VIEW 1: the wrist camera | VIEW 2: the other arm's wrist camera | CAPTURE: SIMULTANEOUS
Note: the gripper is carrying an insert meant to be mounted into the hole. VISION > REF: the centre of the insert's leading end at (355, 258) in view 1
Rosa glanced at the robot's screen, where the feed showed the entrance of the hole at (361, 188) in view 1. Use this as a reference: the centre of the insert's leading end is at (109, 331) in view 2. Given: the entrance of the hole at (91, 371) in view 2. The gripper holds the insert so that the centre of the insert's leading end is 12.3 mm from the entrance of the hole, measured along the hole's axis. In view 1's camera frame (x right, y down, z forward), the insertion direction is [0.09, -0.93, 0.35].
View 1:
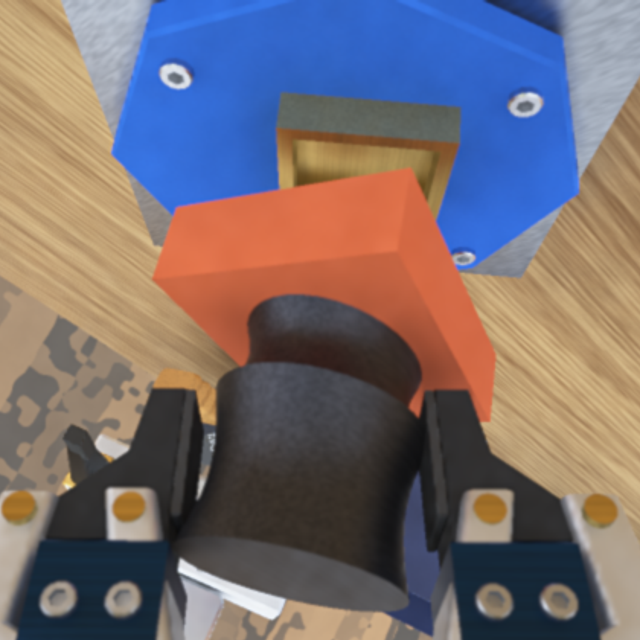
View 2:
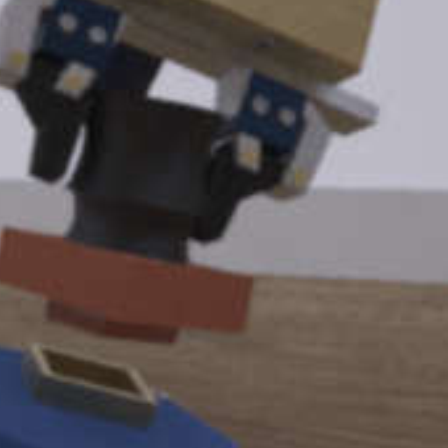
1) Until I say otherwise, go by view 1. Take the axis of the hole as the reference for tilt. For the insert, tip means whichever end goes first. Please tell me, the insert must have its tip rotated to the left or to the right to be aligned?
To the left.
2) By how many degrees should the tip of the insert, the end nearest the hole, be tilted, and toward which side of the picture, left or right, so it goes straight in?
5° to the left
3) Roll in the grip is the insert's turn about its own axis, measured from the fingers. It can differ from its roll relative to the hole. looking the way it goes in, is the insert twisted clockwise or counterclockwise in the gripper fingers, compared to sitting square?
counterclockwise
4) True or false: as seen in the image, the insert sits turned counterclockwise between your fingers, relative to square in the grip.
True
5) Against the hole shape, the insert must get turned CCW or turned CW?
CW
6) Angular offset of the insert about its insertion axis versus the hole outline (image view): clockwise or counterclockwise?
counterclockwise
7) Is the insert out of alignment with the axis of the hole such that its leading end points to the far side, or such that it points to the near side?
far side
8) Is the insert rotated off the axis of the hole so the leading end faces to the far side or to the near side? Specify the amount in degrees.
far side, 6°
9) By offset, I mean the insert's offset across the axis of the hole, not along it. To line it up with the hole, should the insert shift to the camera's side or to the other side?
the camera's side
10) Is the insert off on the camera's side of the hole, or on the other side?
the other side
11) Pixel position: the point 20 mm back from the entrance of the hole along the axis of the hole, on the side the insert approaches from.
(353, 285)
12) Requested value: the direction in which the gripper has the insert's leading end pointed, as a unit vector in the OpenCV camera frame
[0.19, -0.88, 0.44]
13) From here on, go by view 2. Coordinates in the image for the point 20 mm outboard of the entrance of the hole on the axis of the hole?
(115, 299)
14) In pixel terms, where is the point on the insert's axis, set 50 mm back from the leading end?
(147, 137)
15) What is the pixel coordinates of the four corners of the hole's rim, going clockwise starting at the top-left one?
(39, 346), (127, 369), (146, 398), (51, 373)
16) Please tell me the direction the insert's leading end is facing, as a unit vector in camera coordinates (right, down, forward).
[-0.19, 0.98, -0.06]
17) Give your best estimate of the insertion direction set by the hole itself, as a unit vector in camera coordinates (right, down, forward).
[-0.30, 0.95, 0.03]
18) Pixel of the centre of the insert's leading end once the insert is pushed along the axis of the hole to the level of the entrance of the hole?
(94, 376)
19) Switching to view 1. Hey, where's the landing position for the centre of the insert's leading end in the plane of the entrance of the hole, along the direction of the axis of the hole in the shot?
(360, 201)
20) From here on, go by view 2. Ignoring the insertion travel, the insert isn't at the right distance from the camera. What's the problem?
It's too close to the camera.
